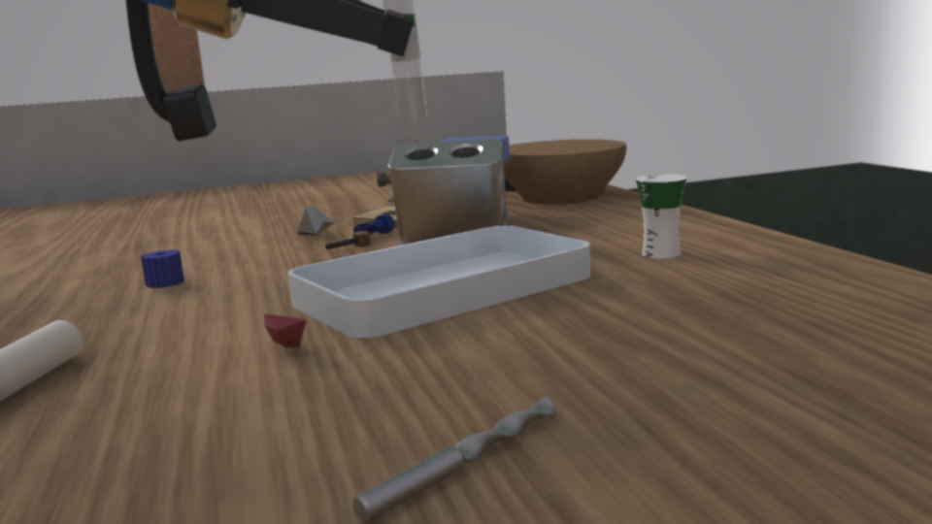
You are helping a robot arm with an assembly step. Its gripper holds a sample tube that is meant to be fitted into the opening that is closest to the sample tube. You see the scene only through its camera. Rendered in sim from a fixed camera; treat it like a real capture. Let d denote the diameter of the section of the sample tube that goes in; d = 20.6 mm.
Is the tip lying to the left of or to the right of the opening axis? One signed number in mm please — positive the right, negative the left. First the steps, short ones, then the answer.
Tip at (416, 140), opening at (420, 152)
Gap along the axis ≈ 9.6 mm
Pushed straight in, it lands at (418, 153)
Its miss has a component of 2.7 px to the left
Scale that way ≈ 1.36 px/mm
Offset = 2.7 / 1.36 = 2.0 mm
So: -2.0

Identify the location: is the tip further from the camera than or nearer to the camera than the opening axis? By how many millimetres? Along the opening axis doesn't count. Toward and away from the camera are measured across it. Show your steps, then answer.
Tip at (416, 140), opening at (420, 152)
Gap along the axis ≈ 9.6 mm
Pushed straight in, it lands at (418, 153)
Its miss has a component of 0.2 px further from the camera
Scale that way ≈ 0.56 px/mm
Offset = 0.2 / 0.56 = 0.4 mm
So: 0.4 mm further

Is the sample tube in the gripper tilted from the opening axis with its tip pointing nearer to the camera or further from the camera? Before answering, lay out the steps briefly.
Tip at (416, 140)
50 mm back along its center line: (407, 71)
If it were straight, that would be at (407, 74)
The difference has a component of 3.7 px further from the camera
At about 0.46 px/mm, that's 3.7 / 0.46 = 8.0 mm
Its back end leans asin(8.0 / 50) = 9° that way, so its tip points nearer to the camera
So: Nearer
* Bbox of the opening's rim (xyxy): [406, 146, 435, 159]
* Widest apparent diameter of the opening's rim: 29 px
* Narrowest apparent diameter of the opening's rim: 12 px
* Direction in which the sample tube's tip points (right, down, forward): [0.10, 0.92, 0.39]
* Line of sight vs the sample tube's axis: 76°
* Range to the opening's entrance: 59.5 cm
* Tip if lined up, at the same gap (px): (419, 140)
